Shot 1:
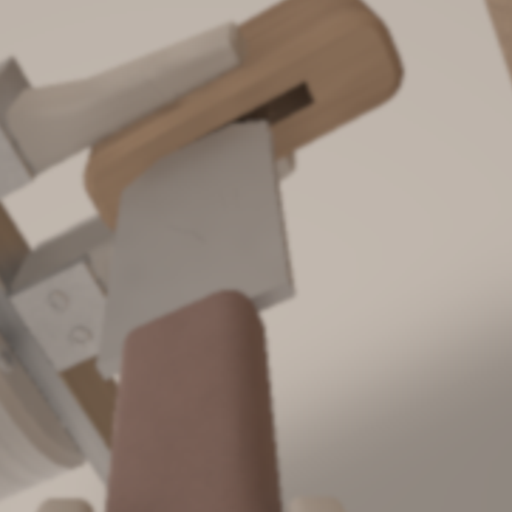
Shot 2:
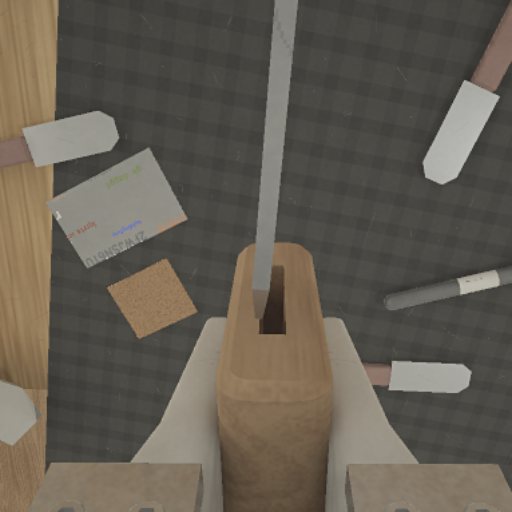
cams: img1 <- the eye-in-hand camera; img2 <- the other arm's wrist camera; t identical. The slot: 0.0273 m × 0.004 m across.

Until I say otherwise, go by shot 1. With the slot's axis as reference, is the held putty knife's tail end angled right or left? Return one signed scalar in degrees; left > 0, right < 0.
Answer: +1
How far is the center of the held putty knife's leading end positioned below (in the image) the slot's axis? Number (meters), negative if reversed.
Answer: +0.0015
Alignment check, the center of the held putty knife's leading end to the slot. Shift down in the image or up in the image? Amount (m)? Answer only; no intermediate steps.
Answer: up, 0.0015 m
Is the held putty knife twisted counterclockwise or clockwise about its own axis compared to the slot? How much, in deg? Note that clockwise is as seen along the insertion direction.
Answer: clockwise, 1°
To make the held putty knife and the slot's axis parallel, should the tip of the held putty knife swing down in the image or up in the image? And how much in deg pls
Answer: down, 6°
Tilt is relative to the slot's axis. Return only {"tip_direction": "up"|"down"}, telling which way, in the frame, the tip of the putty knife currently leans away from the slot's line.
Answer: {"tip_direction": "up"}
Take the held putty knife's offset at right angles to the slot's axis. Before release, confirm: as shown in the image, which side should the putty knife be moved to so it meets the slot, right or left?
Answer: Right
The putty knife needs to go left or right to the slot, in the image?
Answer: Right
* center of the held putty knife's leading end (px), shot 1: [195, 144]
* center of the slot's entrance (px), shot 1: [235, 132]
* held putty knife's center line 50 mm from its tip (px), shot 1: [194, 285]
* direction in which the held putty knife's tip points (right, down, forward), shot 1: [0.00, -0.61, 0.80]
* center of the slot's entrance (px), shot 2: [272, 295]
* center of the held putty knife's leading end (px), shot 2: [260, 297]
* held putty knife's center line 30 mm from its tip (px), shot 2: [279, 87]
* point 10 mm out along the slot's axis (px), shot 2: [272, 238]
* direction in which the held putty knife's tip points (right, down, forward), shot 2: [-0.09, 0.85, 0.51]
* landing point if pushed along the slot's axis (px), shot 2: [261, 312]
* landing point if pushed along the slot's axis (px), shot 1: [195, 141]
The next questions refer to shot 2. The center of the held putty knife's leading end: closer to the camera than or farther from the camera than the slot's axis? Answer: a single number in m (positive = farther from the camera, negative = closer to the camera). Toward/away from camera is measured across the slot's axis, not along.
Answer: -0.0065
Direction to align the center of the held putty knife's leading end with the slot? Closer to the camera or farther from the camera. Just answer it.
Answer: farther
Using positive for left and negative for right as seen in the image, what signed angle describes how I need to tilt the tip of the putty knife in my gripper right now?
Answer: -5°
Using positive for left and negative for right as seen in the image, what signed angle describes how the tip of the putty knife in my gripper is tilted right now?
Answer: 5°
